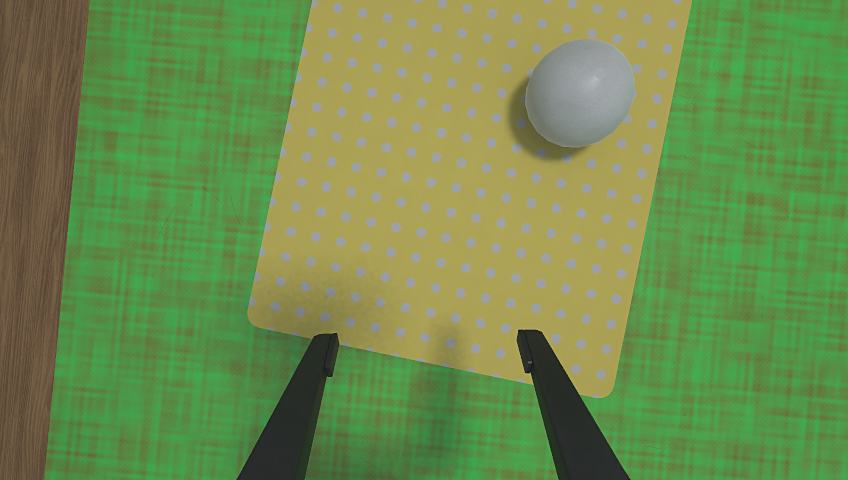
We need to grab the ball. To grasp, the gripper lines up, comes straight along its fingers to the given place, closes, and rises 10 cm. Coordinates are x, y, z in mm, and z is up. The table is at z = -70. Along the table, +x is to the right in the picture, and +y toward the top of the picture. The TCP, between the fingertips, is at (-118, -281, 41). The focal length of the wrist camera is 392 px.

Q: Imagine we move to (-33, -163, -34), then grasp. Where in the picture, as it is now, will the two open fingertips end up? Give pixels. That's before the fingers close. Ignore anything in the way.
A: (518, 99) and (636, 96)

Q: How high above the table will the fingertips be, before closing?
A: 36 mm

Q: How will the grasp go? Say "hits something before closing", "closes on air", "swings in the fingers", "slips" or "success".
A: success
